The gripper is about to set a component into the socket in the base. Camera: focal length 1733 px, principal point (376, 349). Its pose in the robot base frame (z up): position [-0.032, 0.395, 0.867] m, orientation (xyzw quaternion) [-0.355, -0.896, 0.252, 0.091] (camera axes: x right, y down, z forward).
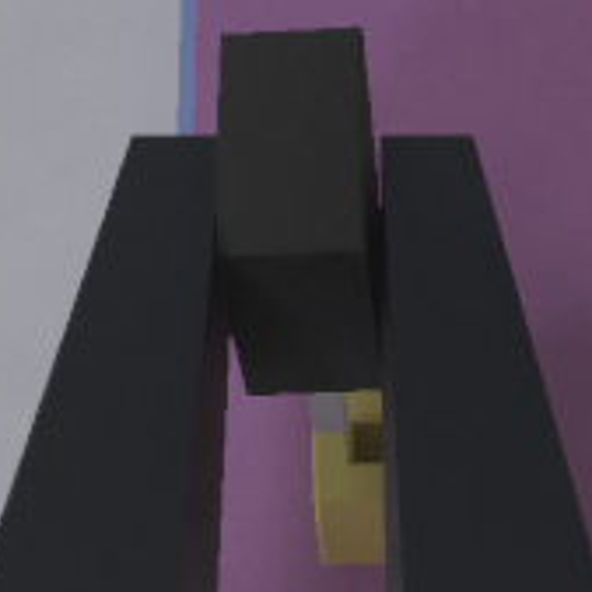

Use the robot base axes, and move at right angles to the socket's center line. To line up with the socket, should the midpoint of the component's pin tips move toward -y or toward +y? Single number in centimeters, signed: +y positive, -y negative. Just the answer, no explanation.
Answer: 0.00
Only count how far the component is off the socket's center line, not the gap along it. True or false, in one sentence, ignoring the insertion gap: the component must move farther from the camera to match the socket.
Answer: True, it must move farther from the camera.
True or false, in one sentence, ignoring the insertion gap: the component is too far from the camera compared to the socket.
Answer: False, it is not too far from the camera.
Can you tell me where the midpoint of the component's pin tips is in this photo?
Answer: (329, 370)
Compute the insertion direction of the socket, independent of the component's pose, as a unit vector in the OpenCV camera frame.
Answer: [0.02, 0.52, 0.86]
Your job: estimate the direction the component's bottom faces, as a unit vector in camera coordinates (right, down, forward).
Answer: [0.06, 0.51, 0.86]
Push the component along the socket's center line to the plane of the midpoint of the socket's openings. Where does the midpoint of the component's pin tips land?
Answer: (334, 427)
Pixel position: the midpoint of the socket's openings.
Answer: (373, 395)
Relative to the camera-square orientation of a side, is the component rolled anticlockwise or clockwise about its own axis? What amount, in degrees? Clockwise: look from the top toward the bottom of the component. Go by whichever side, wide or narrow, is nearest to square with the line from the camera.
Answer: Clockwise, 8°
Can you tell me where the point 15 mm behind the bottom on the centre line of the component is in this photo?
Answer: (310, 259)
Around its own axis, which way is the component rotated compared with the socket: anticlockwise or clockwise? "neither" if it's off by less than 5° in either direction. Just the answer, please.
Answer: neither
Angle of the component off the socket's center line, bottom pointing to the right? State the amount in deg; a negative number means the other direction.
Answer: 3
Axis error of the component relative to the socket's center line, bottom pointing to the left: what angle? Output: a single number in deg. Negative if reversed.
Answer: -3
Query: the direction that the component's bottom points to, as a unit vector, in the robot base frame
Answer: [-0.04, 0.03, -1.00]
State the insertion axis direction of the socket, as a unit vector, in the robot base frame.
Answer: [0.00, 0.00, -1.00]
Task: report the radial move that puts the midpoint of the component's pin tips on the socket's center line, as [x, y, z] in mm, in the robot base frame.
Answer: [-4.2, 0.0, 0.0]
